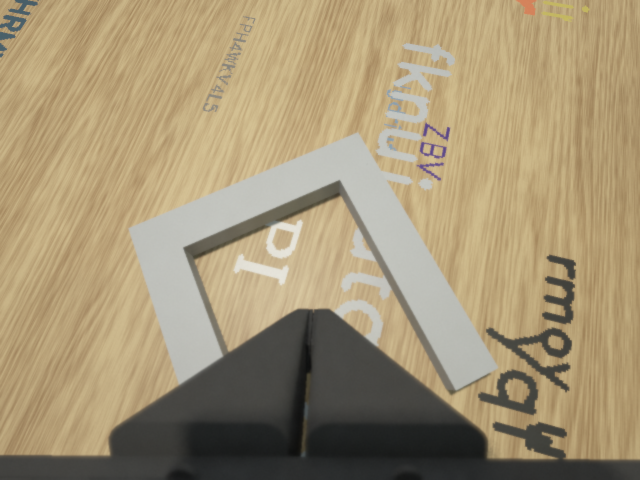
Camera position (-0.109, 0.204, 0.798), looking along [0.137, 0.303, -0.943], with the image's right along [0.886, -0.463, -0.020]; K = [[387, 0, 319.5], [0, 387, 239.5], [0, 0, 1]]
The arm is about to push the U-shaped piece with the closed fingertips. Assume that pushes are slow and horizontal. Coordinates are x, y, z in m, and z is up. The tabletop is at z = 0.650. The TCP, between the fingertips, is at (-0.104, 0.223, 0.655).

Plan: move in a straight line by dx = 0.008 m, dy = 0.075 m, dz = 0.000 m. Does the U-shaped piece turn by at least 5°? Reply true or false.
false

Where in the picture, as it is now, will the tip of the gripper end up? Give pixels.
(249, 155)

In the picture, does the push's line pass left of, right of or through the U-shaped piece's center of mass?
Through it
